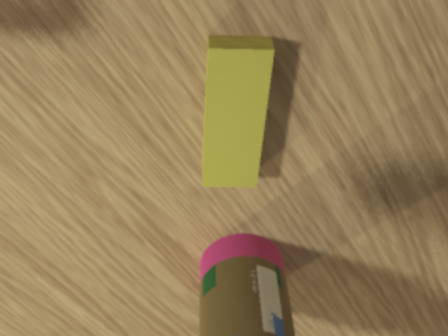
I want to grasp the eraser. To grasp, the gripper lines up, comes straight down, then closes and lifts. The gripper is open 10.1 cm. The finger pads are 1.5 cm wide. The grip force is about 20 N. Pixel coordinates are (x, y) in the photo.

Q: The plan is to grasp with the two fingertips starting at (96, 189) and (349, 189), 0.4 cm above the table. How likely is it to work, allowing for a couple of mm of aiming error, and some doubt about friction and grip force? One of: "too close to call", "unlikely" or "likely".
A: too close to call
